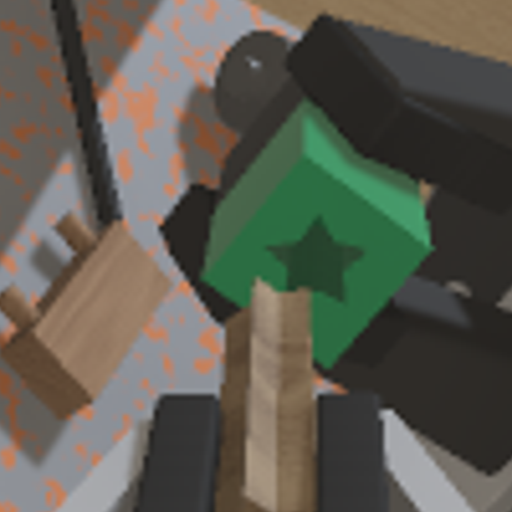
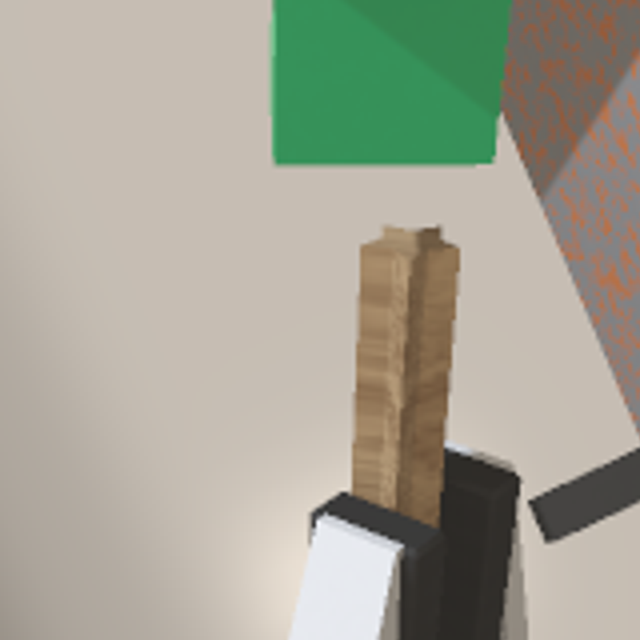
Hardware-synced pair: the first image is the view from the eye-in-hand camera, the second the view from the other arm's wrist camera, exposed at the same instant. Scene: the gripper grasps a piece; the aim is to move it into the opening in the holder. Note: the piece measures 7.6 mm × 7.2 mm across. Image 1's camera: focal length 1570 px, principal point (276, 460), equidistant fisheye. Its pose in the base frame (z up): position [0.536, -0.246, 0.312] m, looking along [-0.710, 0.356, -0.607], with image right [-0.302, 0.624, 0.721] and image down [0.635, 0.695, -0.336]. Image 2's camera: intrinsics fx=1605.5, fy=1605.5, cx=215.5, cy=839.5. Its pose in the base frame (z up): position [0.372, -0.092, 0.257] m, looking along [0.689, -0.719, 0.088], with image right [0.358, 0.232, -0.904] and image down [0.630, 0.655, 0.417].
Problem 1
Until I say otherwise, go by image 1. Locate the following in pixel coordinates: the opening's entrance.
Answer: (316, 264)
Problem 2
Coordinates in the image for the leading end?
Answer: (273, 316)
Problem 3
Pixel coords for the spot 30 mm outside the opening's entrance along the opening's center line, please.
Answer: (316, 411)
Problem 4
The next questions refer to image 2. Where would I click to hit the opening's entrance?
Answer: (376, 128)
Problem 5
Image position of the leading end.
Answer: (411, 240)
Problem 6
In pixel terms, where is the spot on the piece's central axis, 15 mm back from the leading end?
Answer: (400, 422)
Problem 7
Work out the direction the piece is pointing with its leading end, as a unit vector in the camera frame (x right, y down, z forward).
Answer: [-0.02, -0.76, -0.65]
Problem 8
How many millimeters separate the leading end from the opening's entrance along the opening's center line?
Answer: 9.0 mm
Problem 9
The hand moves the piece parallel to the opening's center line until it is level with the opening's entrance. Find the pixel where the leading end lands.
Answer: (420, 118)
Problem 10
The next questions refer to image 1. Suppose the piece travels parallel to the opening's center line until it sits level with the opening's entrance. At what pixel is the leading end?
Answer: (275, 277)
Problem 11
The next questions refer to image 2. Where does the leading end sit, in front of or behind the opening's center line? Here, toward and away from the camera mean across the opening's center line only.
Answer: behind
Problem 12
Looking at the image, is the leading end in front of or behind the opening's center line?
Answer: behind
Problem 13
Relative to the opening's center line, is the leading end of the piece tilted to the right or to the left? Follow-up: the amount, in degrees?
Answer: 1° left
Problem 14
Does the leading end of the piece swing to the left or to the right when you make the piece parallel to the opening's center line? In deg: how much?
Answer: 1° right
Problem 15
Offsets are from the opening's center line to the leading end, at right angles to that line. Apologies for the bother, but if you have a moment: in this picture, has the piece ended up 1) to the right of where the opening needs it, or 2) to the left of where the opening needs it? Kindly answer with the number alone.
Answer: 1
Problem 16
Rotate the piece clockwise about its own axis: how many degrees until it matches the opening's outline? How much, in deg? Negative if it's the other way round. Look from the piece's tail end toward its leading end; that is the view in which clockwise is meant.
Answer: 24
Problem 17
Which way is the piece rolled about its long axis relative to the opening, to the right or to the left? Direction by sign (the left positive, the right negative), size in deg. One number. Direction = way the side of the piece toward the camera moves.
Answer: 24
